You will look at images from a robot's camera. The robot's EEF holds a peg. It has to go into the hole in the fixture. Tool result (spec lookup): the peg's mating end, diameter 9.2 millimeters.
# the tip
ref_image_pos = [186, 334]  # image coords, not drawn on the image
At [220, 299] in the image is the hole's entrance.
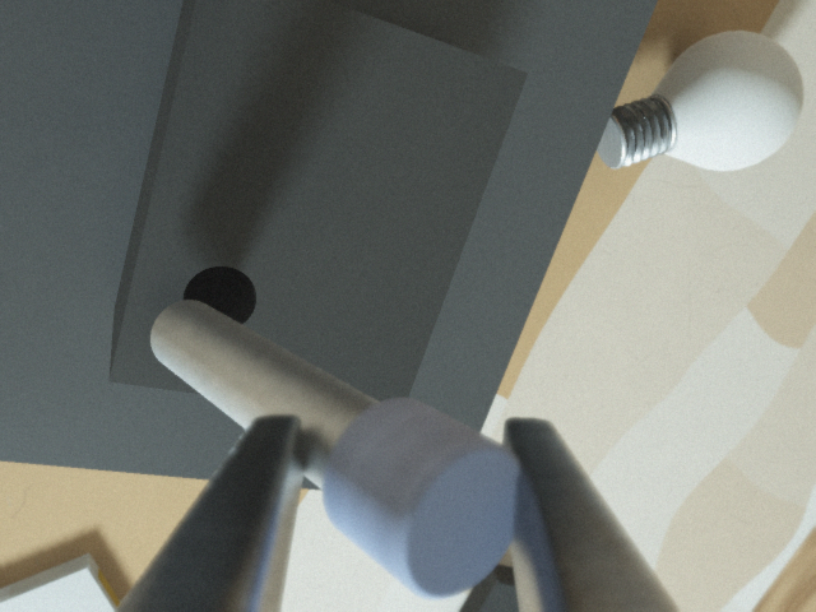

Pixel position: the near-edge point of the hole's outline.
[215, 266]
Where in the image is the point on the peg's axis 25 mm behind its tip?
[282, 399]
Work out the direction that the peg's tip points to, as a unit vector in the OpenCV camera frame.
[-0.61, -0.24, 0.75]
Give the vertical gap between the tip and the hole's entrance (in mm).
4.7
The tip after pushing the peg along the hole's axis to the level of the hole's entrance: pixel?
[184, 319]
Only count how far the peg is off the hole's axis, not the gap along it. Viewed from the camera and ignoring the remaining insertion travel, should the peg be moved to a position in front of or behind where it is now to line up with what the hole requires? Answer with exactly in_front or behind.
in_front
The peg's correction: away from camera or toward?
Toward the camera.
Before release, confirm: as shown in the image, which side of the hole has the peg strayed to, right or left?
Left
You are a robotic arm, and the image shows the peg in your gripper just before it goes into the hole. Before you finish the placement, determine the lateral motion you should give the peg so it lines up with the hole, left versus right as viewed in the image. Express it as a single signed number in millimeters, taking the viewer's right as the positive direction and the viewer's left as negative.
+5.0 mm
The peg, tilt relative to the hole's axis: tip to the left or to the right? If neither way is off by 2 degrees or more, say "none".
Left
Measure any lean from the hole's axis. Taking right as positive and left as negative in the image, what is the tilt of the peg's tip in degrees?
-21°
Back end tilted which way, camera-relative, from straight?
Toward the camera.
